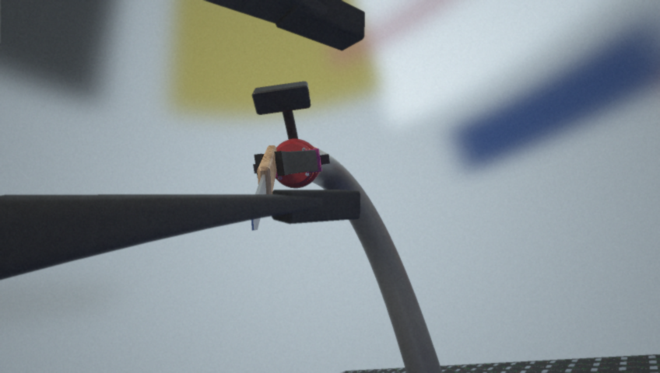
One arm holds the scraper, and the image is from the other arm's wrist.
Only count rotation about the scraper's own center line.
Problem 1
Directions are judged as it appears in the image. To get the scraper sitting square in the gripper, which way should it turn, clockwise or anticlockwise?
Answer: Anticlockwise
